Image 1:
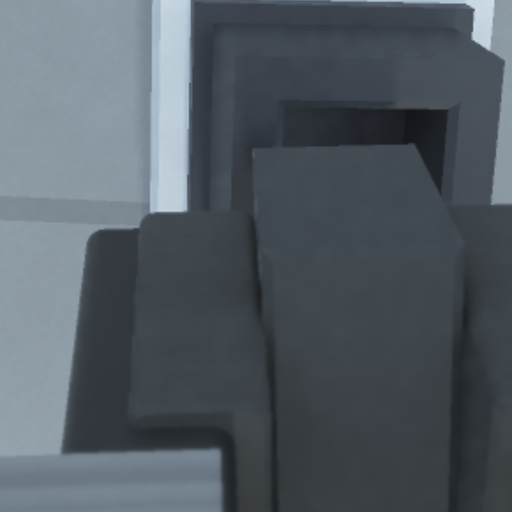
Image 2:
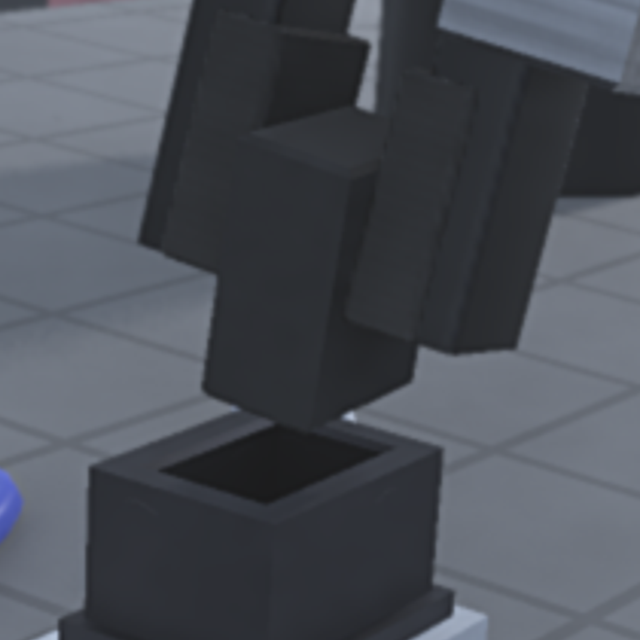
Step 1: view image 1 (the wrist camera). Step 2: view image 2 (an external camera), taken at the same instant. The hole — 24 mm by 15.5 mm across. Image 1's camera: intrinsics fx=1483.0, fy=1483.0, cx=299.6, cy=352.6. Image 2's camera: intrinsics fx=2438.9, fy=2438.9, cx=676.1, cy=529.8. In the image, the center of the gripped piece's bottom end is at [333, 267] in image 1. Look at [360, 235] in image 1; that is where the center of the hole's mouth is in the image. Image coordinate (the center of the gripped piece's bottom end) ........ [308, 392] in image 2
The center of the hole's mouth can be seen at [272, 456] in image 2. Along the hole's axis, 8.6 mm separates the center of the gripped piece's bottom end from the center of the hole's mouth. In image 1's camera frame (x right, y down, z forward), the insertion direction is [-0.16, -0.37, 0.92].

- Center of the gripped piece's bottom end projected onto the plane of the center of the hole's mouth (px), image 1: [317, 238]
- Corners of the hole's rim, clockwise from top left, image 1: [285, 109], [450, 111], [430, 351], [275, 354]
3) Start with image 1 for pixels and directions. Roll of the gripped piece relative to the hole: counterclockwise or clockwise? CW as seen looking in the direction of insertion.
Counterclockwise
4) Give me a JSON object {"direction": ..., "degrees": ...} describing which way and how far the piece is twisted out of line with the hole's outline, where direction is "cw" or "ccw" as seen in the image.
{"direction": "ccw", "degrees": 4}
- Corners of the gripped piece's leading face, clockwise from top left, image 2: [209, 397], [311, 354], [402, 388], [305, 434]
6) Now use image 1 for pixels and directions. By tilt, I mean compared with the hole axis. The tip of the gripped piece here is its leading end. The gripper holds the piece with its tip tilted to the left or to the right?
The tip is tilted to the right.
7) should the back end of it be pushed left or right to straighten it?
right
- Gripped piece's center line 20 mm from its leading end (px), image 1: [352, 349]
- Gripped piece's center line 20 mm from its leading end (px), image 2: [336, 224]
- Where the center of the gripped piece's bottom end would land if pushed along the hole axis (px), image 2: [304, 464]
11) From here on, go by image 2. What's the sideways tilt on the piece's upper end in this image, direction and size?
Right, 5°
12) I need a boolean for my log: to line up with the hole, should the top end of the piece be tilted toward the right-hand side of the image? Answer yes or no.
no
